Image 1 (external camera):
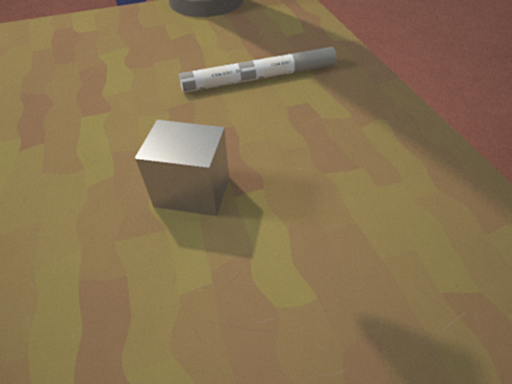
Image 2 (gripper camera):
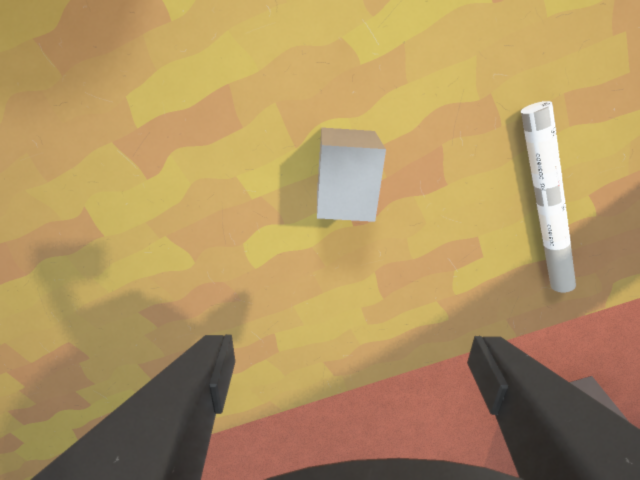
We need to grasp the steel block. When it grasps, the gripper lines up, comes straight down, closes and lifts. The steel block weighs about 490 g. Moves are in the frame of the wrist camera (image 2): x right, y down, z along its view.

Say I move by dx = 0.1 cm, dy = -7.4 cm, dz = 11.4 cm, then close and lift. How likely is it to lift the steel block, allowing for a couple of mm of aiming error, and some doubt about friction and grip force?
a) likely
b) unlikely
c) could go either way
a
